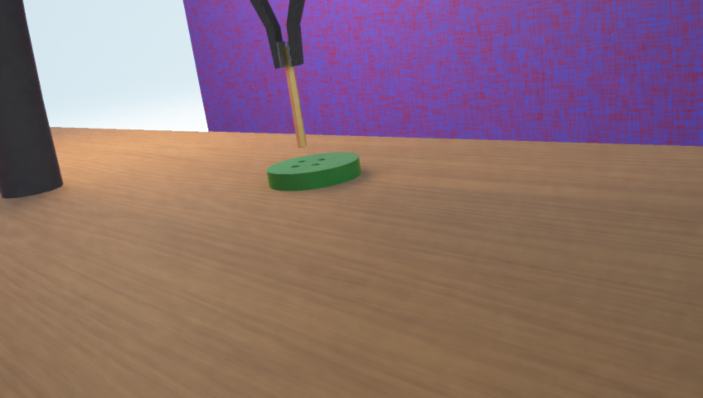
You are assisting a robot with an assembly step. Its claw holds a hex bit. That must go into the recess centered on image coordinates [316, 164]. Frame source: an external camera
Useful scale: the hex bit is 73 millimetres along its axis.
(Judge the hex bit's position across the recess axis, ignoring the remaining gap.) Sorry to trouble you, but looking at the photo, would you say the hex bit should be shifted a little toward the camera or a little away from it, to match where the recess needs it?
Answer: away
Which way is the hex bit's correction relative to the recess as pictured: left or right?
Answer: Right
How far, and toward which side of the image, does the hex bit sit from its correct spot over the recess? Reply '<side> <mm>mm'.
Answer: left 8.3mm
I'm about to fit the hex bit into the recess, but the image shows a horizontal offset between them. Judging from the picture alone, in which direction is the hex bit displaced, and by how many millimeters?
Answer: Left, 8.3 mm.
